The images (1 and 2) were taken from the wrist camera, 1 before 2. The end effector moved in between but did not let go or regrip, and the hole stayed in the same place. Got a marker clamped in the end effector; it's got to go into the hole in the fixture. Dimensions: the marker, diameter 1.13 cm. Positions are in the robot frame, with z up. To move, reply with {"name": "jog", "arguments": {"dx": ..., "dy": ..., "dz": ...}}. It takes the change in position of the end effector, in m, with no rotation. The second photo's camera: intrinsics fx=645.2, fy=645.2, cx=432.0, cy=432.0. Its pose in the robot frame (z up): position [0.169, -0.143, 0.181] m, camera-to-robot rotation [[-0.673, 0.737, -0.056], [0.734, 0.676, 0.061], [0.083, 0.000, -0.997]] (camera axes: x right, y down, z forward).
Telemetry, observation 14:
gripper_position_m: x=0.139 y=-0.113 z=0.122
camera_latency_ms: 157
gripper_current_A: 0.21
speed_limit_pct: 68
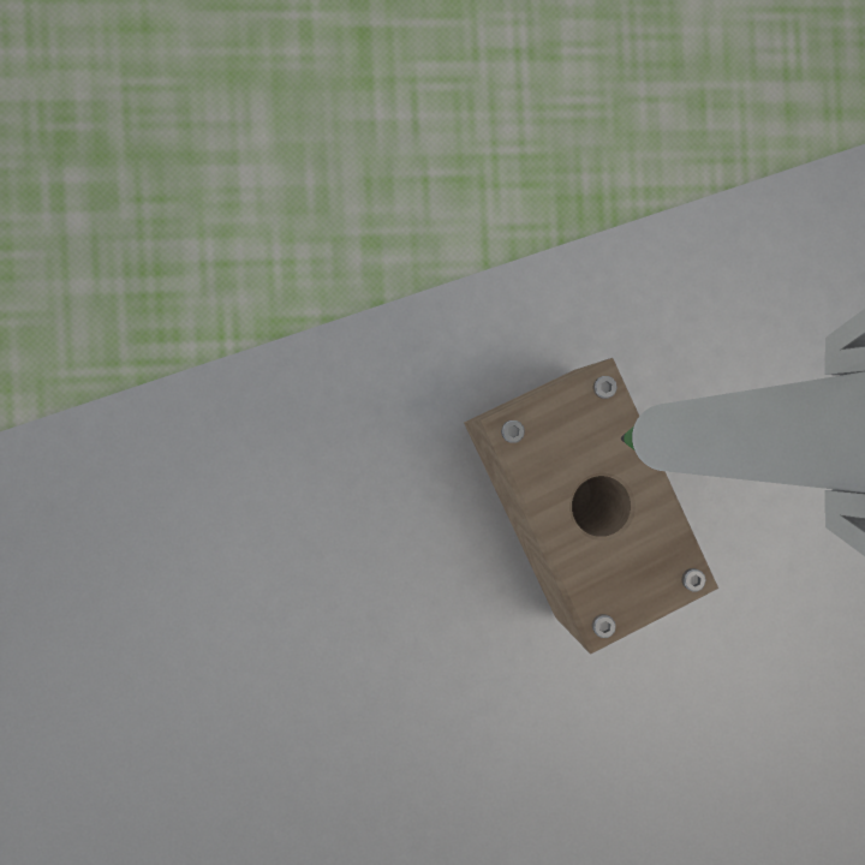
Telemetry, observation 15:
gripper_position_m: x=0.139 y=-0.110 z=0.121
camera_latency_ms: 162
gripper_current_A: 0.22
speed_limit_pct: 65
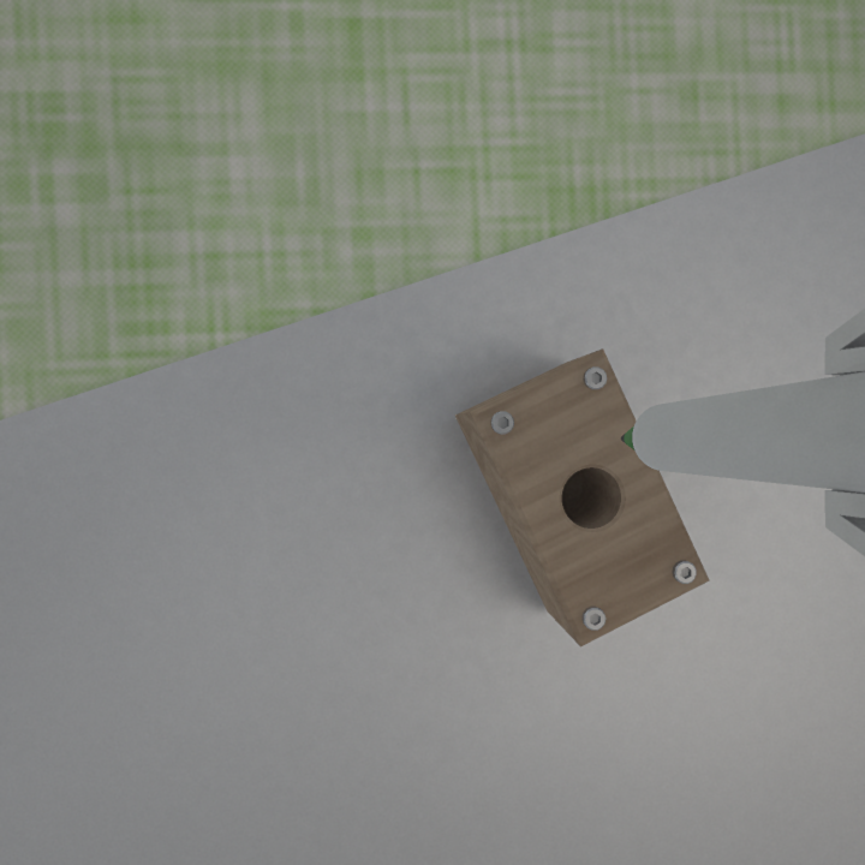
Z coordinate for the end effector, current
0.121 m

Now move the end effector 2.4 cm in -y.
{"name": "jog", "arguments": {"dx": 0.000, "dy": -0.024, "dz": 0.000}}

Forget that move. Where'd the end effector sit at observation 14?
x=0.139 y=-0.113 z=0.122

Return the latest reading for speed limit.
65%
